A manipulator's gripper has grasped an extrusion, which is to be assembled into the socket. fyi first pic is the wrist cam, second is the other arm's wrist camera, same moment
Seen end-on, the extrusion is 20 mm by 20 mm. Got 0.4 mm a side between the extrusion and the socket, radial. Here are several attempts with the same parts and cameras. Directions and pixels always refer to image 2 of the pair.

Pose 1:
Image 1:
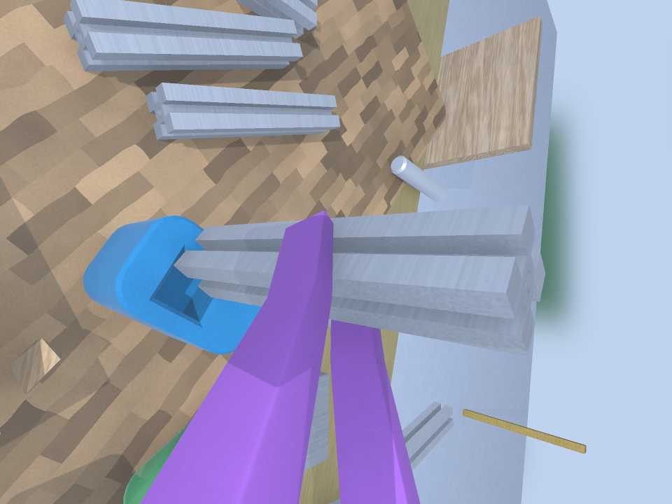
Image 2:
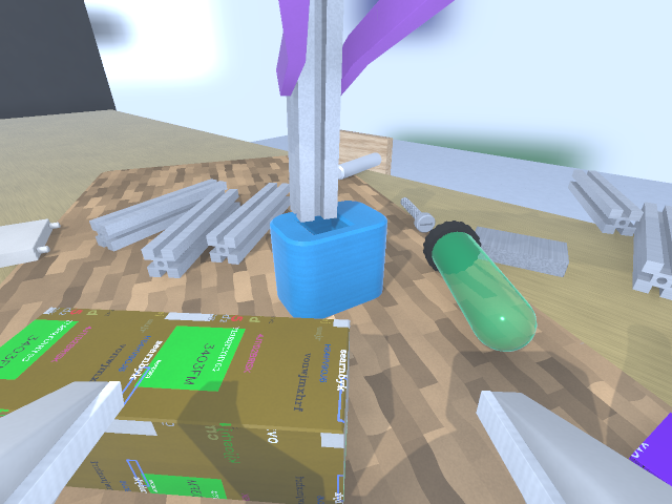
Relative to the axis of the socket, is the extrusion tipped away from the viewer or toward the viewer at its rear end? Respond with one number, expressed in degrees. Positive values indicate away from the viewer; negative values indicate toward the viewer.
1
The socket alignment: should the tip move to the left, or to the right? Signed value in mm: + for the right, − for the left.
5.4
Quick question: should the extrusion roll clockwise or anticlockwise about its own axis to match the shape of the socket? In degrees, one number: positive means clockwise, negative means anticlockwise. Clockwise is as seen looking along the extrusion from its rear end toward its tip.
-8
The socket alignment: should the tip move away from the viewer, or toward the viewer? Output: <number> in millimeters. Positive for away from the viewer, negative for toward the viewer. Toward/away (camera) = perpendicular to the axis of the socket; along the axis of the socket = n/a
-9.7
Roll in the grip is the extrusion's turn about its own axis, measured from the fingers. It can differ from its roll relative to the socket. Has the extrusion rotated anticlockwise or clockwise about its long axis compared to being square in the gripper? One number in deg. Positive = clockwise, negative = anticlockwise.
0
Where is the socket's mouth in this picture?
[323, 221]

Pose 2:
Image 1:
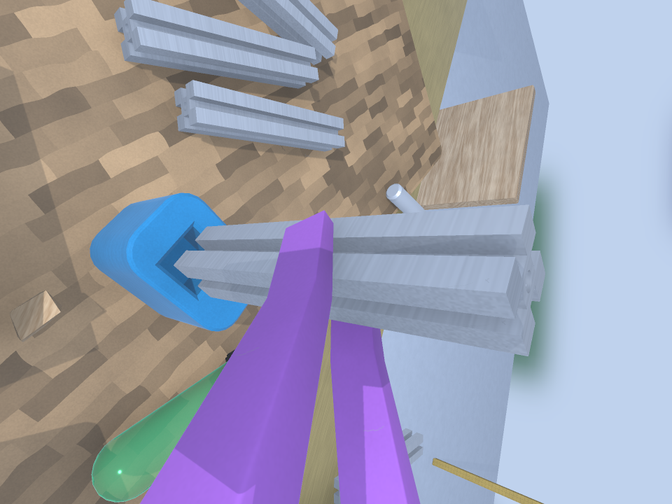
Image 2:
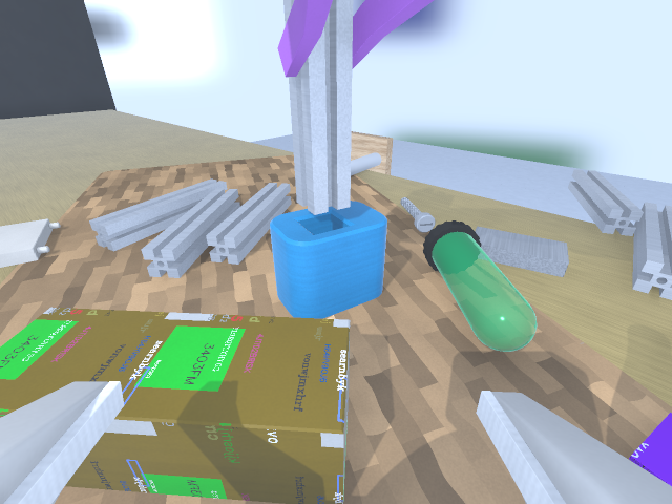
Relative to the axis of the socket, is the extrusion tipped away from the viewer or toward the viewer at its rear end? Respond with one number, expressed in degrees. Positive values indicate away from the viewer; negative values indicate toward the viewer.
0
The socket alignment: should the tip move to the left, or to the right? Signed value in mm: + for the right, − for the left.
0.0
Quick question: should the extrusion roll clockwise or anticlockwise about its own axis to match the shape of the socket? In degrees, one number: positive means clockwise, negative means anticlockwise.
0
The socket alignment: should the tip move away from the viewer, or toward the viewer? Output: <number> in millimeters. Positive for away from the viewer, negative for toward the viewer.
0.0
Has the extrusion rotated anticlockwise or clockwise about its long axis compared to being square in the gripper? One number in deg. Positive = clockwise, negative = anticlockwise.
0
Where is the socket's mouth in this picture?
[323, 221]
